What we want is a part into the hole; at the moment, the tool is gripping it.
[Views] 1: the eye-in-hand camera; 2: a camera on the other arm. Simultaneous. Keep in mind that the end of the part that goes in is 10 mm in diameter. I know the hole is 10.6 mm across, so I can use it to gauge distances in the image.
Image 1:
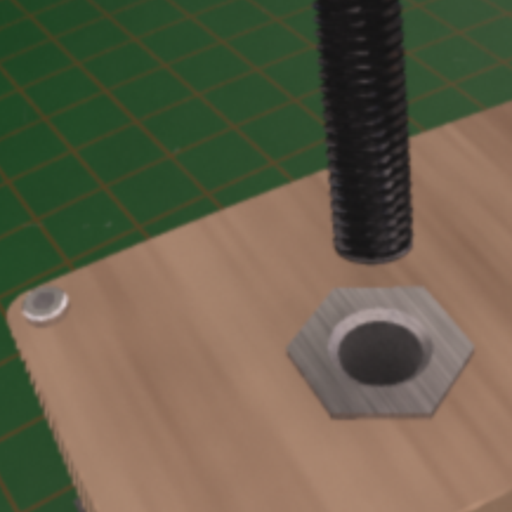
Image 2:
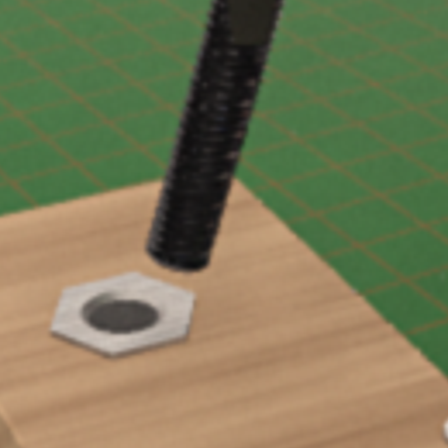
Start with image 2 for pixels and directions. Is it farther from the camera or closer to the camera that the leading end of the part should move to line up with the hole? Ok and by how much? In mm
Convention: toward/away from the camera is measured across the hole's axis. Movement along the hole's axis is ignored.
Farther, 0.6 mm
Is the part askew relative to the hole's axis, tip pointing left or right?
Left
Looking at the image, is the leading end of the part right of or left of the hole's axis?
Right
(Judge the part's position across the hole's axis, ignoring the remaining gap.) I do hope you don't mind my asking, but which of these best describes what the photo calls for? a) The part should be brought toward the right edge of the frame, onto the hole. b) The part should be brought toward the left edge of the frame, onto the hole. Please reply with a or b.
b
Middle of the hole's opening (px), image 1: (380, 346)
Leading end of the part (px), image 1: (373, 246)
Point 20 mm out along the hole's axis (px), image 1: (380, 227)
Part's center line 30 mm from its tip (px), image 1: (357, 7)
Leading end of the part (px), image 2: (176, 256)
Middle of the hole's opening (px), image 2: (123, 311)
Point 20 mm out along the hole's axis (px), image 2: (117, 191)
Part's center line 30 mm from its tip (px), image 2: (228, 71)
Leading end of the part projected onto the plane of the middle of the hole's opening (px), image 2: (178, 310)
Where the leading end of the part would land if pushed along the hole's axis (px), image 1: (374, 298)
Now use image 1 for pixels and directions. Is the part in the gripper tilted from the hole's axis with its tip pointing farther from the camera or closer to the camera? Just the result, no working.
Closer
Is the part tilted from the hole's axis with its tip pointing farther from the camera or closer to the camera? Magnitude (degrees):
Closer, 15°
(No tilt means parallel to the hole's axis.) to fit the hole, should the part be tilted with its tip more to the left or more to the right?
left
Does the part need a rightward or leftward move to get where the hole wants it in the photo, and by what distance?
Rightward, 0.8 mm
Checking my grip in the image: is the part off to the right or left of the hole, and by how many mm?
Left, 0.8 mm
